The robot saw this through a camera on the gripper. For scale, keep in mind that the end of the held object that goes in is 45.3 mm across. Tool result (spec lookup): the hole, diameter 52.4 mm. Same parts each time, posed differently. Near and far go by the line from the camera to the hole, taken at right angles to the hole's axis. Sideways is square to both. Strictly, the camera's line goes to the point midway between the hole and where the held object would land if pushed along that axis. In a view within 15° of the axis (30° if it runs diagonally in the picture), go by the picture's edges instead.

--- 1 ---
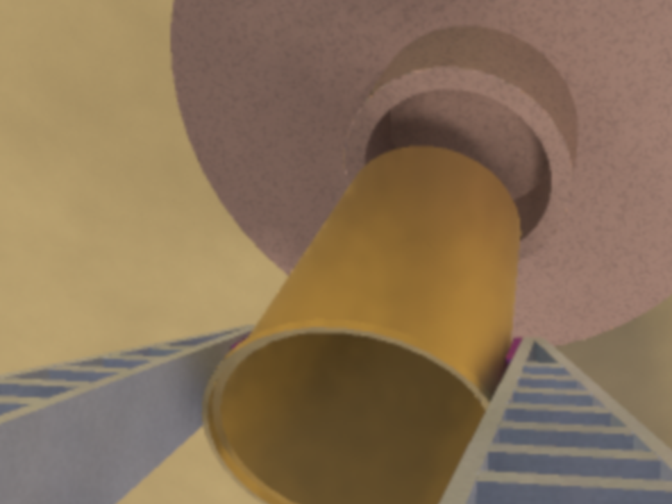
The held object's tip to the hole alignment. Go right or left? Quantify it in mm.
Right, 2.1 mm
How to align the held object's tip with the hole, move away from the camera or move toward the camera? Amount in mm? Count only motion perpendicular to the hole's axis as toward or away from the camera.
Toward, 2.4 mm
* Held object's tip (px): (432, 226)
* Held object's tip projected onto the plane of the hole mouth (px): (448, 182)

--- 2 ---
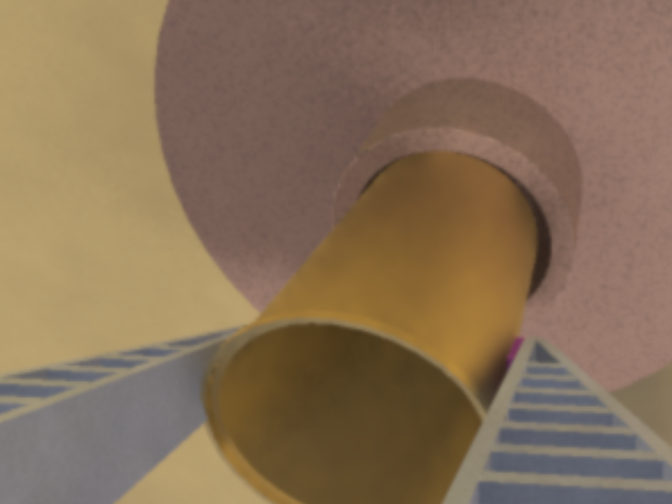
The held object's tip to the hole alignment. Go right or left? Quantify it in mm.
Right, 1.3 mm
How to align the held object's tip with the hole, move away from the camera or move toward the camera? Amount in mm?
Away, 3.6 mm
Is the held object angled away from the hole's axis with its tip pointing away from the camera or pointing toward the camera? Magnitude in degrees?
0°
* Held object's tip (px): (450, 232)
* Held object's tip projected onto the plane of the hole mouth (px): (451, 229)

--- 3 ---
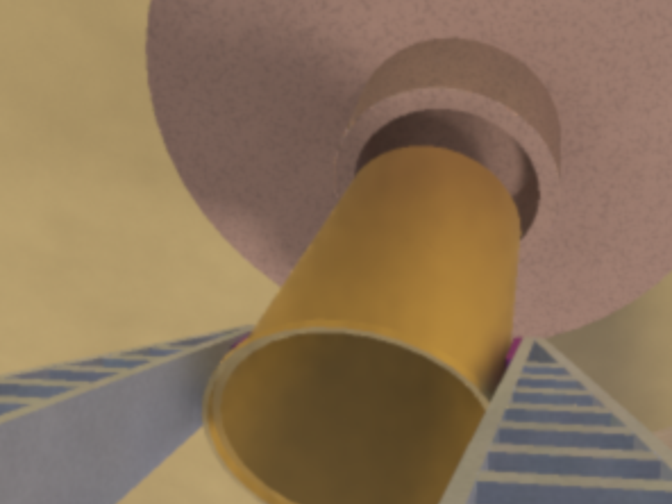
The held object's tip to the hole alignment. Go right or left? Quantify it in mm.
Right, 2.1 mm
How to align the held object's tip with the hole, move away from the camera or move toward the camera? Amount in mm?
Away, 4.7 mm
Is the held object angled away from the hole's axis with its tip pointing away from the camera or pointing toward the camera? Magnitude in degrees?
Away, 2°
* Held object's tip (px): (432, 226)
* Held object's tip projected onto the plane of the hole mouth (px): (442, 177)

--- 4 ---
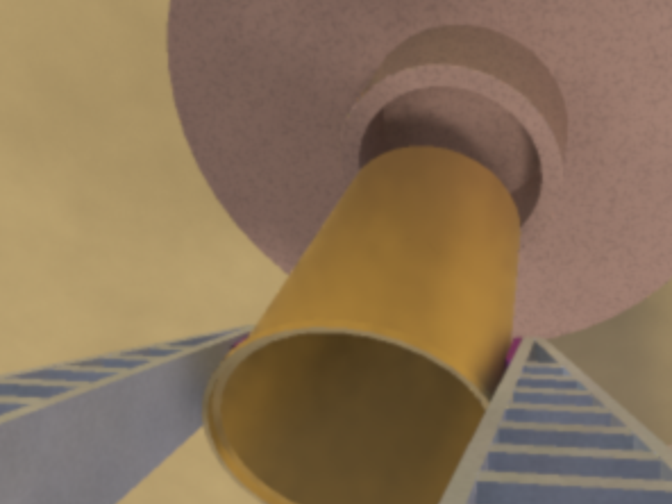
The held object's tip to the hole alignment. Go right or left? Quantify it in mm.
0.0 mm
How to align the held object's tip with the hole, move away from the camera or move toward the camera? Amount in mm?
0.0 mm
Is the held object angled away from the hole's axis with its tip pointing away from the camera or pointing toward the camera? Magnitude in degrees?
0°
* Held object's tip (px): (432, 226)
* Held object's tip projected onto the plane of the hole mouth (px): (450, 173)

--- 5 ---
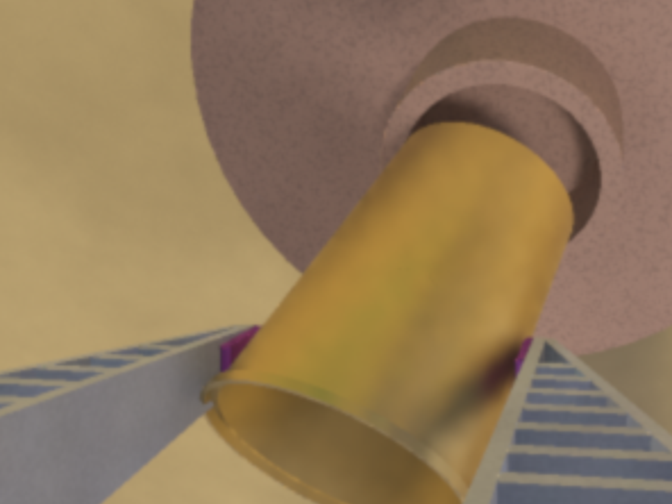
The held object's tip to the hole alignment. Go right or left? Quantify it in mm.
Right, 3.0 mm
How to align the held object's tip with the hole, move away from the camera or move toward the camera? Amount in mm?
Away, 3.3 mm
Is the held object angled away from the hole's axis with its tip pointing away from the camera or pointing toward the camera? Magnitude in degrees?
Toward, 19°
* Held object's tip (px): (484, 197)
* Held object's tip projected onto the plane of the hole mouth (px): (492, 165)

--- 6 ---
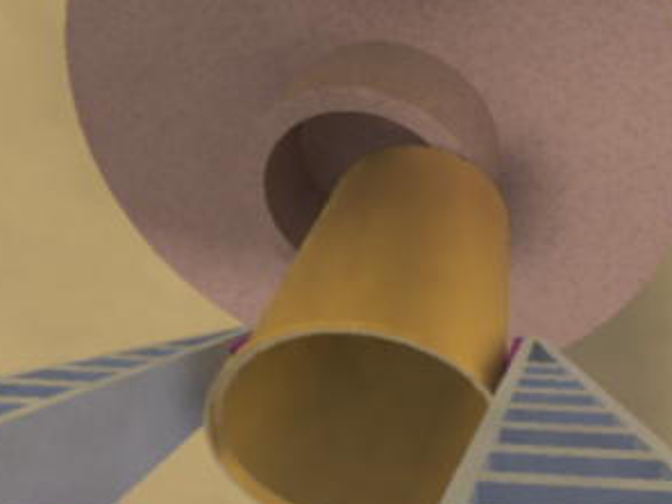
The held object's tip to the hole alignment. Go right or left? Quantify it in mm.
Left, 15.3 mm
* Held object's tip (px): (420, 226)
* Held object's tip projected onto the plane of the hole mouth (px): (425, 213)

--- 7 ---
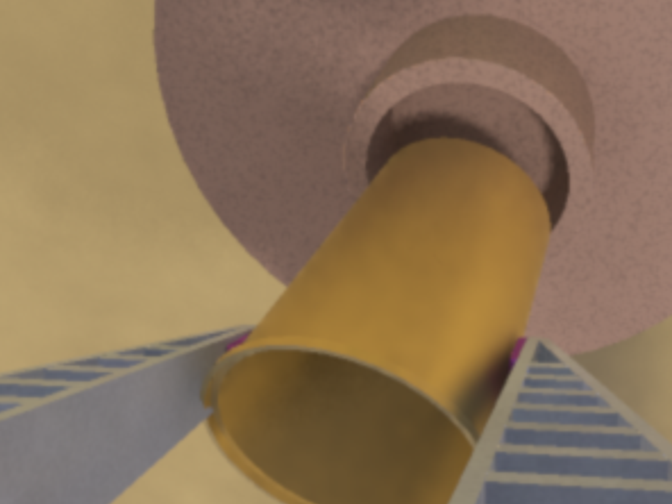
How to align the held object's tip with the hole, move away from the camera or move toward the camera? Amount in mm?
Toward, 5.6 mm
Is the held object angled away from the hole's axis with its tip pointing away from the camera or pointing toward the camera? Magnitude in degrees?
Toward, 7°
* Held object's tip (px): (462, 217)
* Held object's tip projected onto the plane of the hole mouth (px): (467, 199)

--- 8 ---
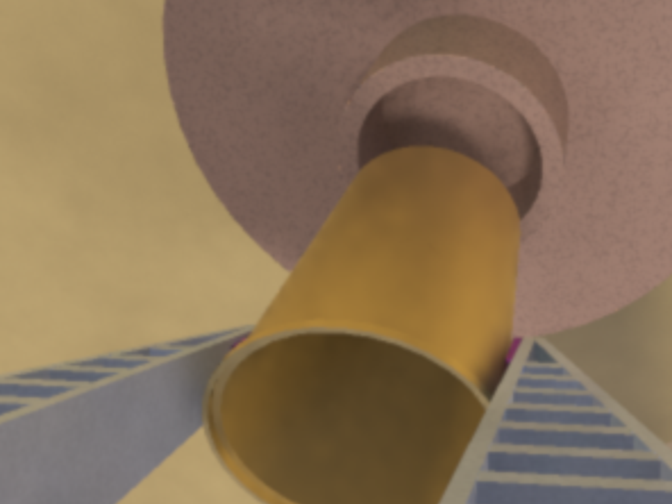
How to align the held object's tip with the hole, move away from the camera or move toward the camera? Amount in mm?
Toward, 3.2 mm
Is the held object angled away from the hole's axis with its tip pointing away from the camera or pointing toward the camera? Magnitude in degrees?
0°
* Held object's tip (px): (432, 226)
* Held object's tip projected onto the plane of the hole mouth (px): (449, 176)
